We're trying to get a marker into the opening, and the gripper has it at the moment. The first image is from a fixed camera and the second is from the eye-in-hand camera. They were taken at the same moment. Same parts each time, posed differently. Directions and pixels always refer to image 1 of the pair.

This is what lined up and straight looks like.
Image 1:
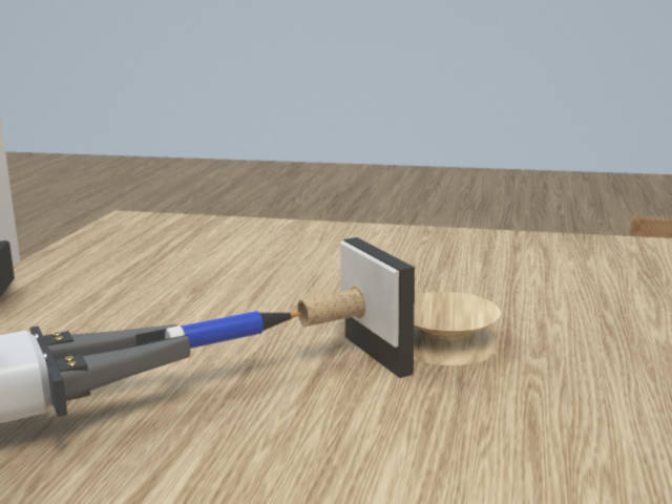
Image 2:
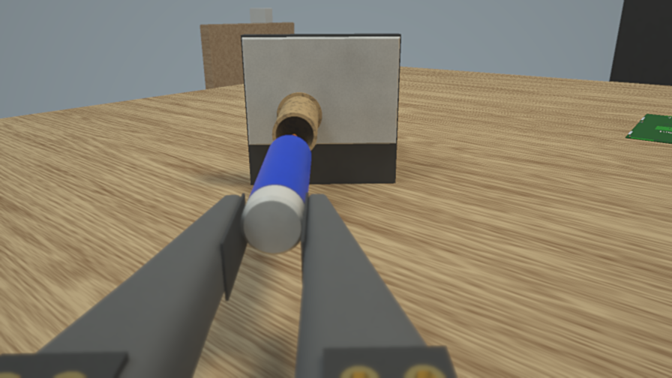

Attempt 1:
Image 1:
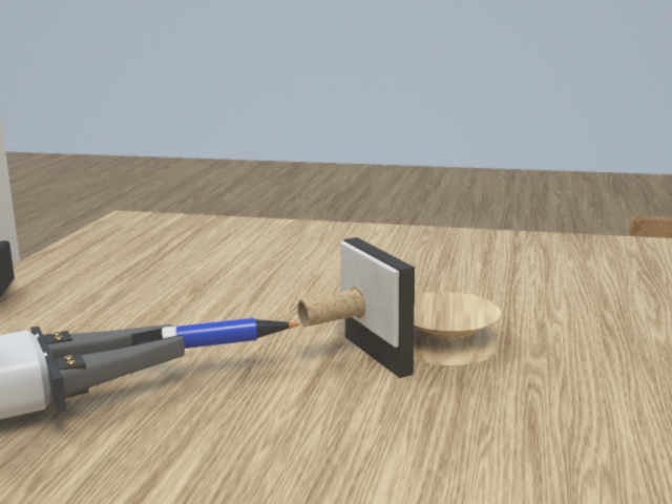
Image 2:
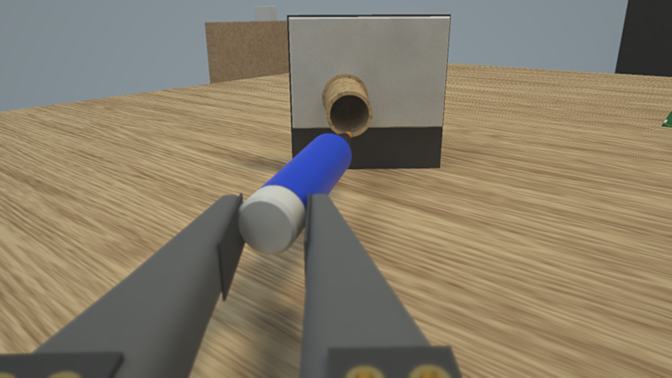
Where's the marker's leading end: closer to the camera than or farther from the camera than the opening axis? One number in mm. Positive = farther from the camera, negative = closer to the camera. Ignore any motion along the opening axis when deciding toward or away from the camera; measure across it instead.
3.5
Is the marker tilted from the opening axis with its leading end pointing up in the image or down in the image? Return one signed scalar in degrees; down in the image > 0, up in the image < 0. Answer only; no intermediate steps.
5
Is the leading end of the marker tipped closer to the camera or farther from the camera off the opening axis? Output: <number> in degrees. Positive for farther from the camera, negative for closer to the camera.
-15
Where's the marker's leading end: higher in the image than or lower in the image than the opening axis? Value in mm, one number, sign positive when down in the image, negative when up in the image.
7.3
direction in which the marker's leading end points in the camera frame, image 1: [0.98, -0.09, 0.19]
